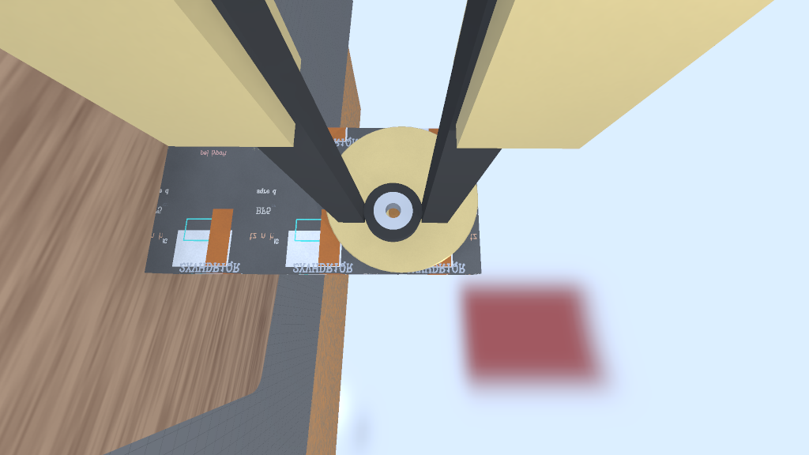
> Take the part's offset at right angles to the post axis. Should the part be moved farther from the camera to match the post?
Yes
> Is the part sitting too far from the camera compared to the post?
No
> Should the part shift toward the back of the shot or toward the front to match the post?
Toward the back
